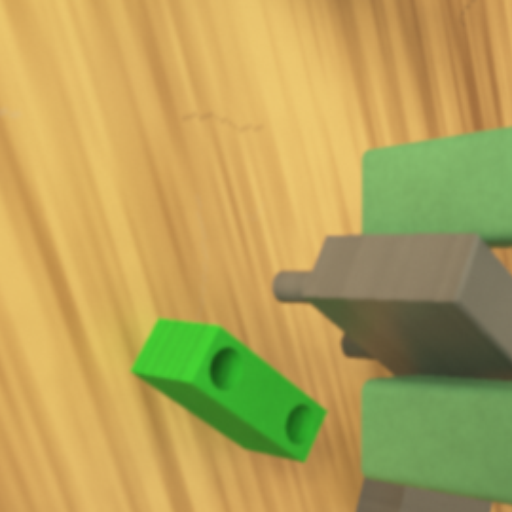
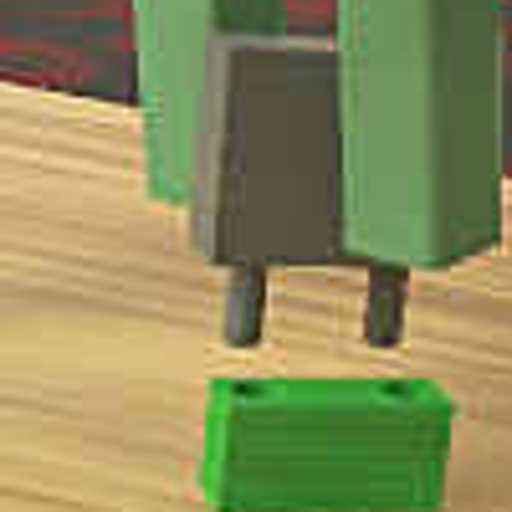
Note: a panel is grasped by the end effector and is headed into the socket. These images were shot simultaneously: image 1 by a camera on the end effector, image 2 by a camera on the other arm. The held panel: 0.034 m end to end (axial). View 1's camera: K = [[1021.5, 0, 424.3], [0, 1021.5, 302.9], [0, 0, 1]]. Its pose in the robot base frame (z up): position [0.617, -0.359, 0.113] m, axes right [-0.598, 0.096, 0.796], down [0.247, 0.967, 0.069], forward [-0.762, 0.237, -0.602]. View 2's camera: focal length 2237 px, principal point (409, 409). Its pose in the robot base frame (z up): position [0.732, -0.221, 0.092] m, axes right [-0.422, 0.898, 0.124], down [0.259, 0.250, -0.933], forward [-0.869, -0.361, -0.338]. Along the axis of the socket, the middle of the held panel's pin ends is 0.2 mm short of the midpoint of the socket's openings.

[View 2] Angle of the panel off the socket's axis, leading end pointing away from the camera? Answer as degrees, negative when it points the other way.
-3

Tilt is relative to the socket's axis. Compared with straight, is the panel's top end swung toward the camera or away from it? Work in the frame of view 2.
The top end is swung away from the camera.

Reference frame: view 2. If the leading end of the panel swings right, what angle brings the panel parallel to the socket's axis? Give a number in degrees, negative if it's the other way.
-1

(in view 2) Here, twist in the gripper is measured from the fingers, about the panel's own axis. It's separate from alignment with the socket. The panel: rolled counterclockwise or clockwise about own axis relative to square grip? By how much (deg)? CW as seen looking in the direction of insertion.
Clockwise, 29°

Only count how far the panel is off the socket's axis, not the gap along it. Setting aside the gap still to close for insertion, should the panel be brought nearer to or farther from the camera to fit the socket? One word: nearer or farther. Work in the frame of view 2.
nearer

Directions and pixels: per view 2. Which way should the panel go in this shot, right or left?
It should go right.

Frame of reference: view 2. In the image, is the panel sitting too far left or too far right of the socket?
Left
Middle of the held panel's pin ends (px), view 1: (315, 315)
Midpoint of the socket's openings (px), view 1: (264, 397)
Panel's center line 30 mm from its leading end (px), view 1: (495, 324)
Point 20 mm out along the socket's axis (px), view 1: (377, 417)
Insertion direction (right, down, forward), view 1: [-0.80, -0.07, 0.60]
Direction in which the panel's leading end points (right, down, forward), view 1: [-0.81, -0.03, 0.58]
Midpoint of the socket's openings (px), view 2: (333, 390)
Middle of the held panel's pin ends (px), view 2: (312, 344)
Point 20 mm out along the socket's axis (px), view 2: (354, 209)
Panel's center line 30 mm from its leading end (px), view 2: (338, 79)
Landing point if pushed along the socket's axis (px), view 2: (311, 346)
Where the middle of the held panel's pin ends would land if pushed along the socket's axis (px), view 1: (314, 315)

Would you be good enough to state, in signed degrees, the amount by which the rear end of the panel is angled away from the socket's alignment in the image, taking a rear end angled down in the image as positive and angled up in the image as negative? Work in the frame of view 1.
-2°

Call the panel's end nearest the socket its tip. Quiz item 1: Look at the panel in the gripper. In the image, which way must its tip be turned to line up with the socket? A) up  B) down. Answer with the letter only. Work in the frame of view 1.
A

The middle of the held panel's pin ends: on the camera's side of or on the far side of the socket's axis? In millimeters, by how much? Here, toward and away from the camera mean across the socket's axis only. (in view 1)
Far side, 7.4 mm

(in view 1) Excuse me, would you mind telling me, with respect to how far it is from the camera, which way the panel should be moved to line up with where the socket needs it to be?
Nearer the camera
